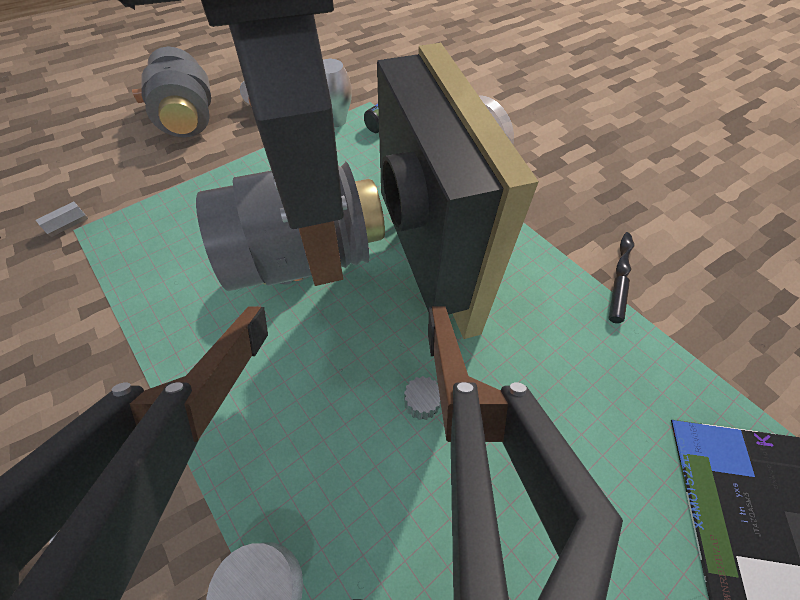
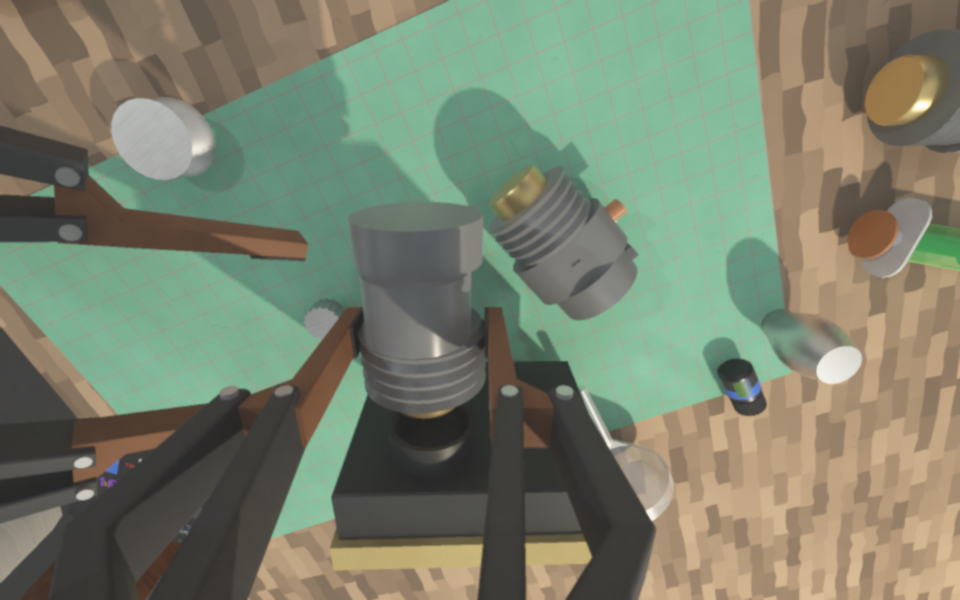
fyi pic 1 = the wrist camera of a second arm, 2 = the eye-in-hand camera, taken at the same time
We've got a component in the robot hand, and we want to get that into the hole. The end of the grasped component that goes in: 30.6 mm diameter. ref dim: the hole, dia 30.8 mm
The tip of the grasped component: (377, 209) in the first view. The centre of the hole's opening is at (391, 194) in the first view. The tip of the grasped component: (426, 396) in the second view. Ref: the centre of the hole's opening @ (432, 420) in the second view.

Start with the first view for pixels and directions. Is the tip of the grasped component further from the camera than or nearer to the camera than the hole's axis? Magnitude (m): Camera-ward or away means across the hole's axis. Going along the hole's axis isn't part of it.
0.0023 m further
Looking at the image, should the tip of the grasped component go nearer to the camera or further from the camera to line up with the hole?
Nearer
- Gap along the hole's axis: 0.0083 m
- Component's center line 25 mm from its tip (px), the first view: (327, 219)
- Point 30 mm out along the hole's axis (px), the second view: (428, 359)
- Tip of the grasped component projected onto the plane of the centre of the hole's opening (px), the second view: (427, 411)
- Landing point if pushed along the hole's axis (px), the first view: (393, 206)
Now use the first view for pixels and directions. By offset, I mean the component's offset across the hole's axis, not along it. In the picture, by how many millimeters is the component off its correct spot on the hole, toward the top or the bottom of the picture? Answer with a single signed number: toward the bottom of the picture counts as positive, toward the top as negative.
+5.6 mm
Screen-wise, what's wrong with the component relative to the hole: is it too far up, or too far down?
It's too far down on the screen.
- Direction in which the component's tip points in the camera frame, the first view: [0.96, -0.23, 0.17]
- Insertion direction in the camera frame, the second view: [0.00, 0.92, 0.40]
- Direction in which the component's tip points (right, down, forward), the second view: [0.00, 0.92, 0.40]
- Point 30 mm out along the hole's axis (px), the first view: (332, 206)
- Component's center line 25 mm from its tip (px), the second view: (424, 345)
